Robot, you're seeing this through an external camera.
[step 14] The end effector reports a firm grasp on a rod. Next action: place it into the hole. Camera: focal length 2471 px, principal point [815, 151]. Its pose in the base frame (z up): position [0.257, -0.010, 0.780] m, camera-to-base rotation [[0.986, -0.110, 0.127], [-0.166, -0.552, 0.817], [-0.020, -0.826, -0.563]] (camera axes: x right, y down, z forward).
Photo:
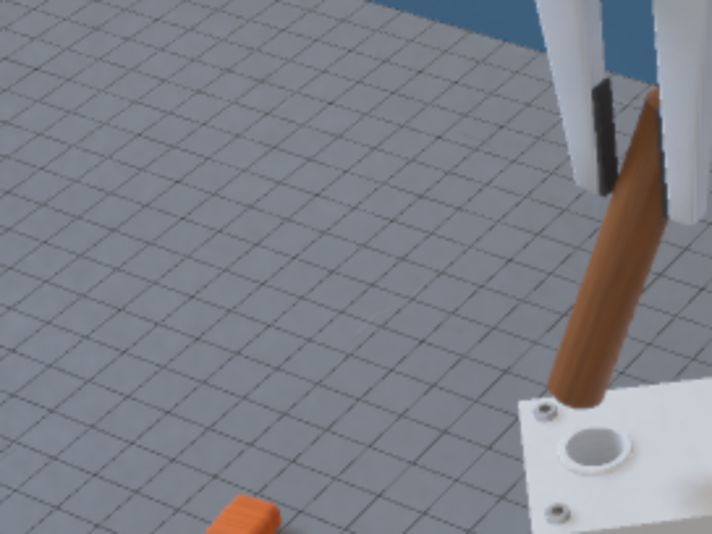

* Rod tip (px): [573, 395]
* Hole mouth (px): [595, 446]
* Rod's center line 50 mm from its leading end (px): [644, 194]
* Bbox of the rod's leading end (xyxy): [551, 380, 596, 409]
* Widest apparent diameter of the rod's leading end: 46 px
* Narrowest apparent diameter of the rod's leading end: 26 px
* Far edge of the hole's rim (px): [593, 427]
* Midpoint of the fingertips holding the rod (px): [640, 202]
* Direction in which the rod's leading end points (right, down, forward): [-0.32, 0.83, 0.46]
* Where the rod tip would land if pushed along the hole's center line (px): [580, 462]

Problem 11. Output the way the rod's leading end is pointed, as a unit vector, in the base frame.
[-0.35, -0.03, -0.94]

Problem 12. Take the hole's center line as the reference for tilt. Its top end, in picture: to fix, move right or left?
left

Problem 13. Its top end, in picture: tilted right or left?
right

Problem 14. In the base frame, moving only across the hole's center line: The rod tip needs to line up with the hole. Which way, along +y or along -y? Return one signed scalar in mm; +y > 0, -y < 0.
4.3

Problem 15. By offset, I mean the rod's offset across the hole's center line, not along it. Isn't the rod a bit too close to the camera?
Yes

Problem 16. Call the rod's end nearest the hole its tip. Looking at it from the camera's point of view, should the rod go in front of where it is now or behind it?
behind

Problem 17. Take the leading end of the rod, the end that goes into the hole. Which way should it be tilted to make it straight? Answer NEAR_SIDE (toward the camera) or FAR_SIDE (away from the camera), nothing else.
FAR_SIDE

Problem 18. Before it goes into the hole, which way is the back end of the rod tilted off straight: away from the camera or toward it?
The back end is tilted 3° away from the camera.
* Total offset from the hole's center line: 5.6 mm
